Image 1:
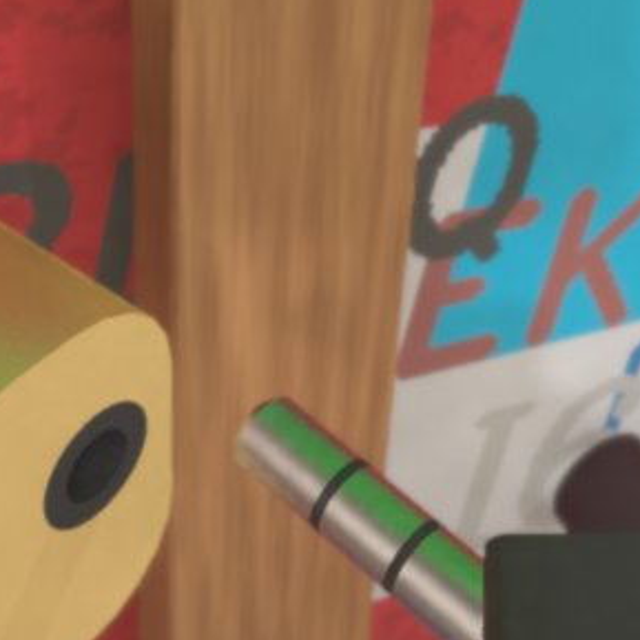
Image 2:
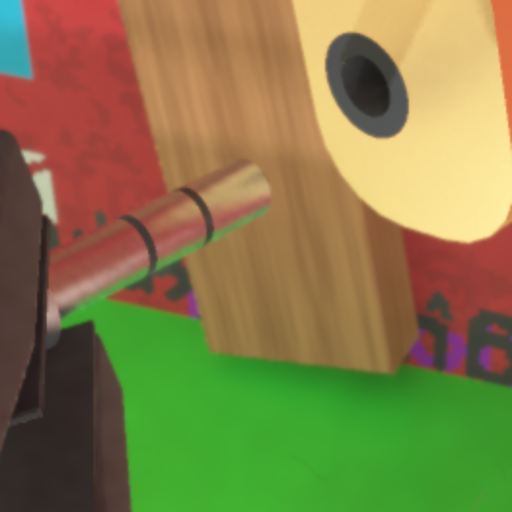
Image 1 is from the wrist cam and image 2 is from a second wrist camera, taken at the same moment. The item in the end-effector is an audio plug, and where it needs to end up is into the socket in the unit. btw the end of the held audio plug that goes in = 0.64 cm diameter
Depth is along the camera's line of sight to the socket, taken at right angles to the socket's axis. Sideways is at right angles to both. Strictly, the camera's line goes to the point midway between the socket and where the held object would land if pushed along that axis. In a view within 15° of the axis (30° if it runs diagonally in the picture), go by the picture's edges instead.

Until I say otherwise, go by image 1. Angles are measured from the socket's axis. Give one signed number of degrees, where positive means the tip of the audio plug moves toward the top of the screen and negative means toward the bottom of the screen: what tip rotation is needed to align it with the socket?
-6

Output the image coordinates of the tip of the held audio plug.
x=255, y=423

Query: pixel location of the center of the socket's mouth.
x=96, y=465

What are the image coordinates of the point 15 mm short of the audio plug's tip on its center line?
x=395, y=542

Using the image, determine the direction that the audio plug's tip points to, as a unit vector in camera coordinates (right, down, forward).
[-0.76, -0.47, 0.46]

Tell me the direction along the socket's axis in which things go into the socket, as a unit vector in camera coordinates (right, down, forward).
[-0.81, -0.36, 0.47]

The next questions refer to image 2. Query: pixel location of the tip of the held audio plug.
x=255, y=184

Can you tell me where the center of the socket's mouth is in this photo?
x=366, y=86

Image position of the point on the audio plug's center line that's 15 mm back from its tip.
x=147, y=239

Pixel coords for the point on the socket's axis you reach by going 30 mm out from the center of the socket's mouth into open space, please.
x=135, y=220

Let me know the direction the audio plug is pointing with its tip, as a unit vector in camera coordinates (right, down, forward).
[0.76, -0.42, 0.50]

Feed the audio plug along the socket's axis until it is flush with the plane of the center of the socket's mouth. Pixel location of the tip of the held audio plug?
x=333, y=137

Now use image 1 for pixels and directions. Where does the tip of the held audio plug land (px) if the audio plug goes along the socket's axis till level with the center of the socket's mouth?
x=153, y=356

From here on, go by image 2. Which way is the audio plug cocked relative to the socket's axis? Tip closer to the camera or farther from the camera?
Farther

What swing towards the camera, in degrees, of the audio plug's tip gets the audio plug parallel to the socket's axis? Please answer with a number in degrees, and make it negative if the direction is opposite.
6
